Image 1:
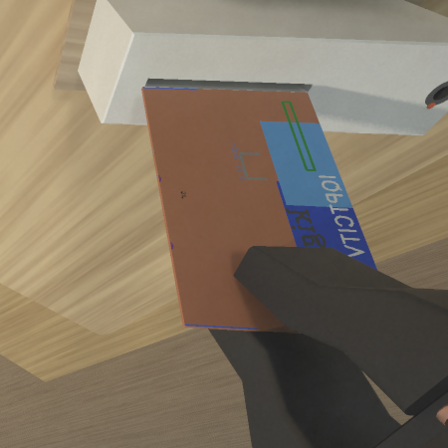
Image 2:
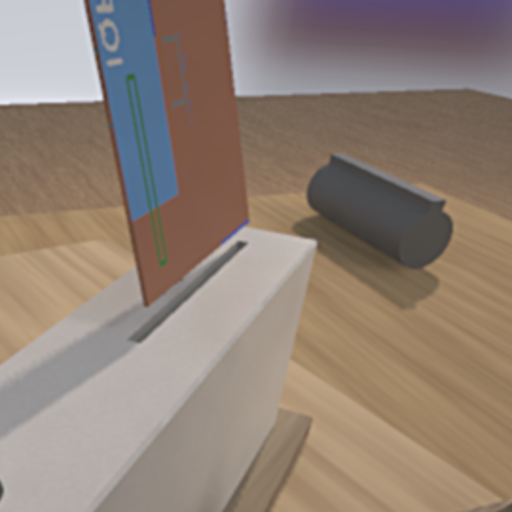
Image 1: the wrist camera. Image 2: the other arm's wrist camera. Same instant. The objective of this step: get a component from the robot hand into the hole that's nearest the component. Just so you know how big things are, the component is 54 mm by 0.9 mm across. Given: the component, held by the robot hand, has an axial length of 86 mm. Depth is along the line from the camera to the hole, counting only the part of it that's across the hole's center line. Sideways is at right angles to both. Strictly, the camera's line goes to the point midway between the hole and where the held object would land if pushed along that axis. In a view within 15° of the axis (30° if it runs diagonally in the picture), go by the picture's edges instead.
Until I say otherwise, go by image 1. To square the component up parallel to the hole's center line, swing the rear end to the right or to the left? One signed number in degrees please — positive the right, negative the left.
15
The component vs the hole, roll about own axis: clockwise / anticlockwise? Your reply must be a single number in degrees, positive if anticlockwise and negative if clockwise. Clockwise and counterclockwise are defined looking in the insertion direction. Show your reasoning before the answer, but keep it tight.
Across its tip, its midline runs from (146, 87) to (301, 93)
Matched to the hole, that would run from (146, 86) to (301, 93)
So it's rolled about 1° anticlockwise
Answer: 1
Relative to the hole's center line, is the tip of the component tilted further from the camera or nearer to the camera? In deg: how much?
8° nearer
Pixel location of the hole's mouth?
(228, 85)
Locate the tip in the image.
(223, 90)
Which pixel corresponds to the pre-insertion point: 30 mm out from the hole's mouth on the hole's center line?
(271, 128)
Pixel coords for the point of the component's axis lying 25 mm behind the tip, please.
(239, 147)
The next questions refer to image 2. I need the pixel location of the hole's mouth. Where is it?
(196, 284)
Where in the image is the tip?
(204, 258)
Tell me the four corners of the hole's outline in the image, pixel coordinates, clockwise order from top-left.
(126, 339), (238, 240), (249, 242), (140, 343)
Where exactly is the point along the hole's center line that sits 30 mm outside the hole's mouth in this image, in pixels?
(218, 113)
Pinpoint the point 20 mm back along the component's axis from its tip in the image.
(188, 148)
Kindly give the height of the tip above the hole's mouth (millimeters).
4.0
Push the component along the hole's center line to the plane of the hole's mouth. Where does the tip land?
(202, 278)
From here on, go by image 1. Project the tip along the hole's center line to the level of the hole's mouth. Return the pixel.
(218, 85)
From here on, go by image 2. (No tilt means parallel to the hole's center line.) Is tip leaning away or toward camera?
toward
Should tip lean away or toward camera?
away
